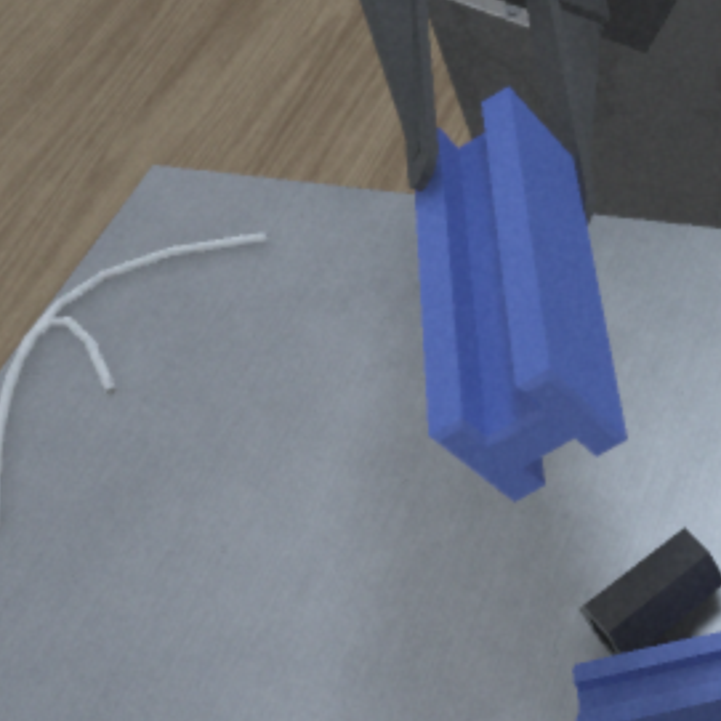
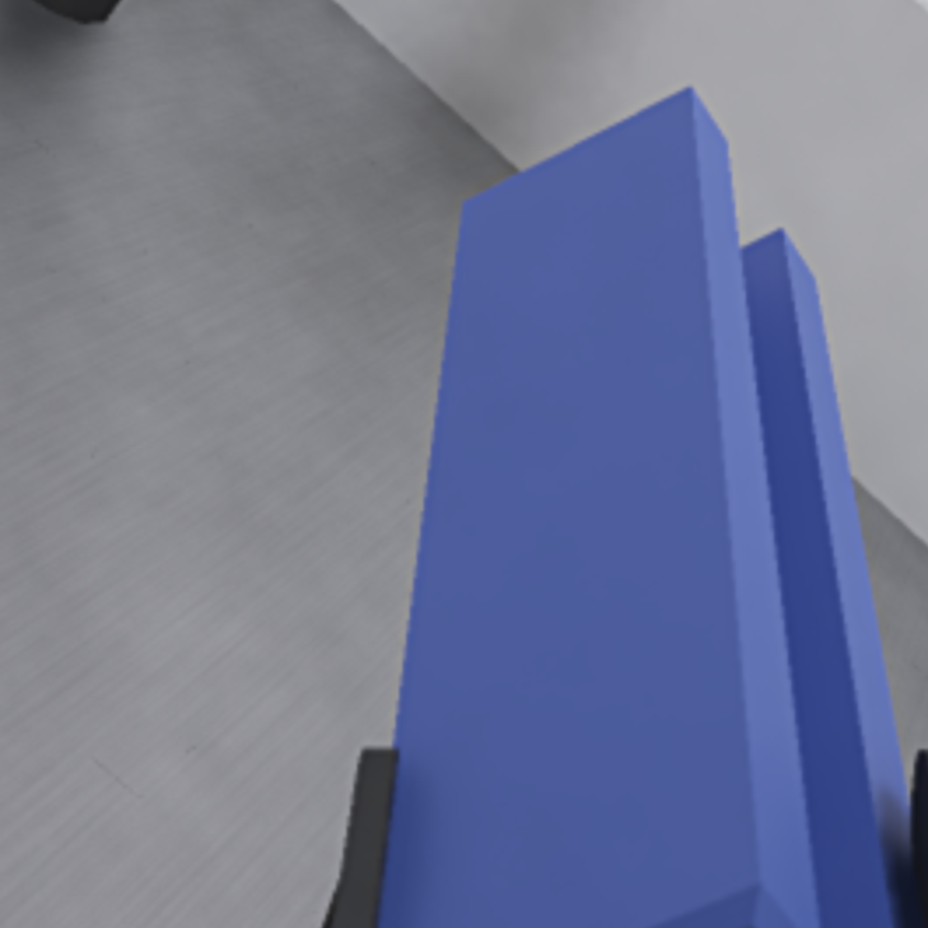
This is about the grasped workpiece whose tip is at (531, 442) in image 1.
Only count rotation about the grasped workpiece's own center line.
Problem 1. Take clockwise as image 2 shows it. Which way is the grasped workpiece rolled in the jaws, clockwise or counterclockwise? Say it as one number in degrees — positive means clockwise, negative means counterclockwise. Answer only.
-31.3
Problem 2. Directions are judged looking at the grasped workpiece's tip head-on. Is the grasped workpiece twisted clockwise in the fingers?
yes
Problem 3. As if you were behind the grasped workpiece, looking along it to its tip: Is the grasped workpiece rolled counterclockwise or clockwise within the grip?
counterclockwise
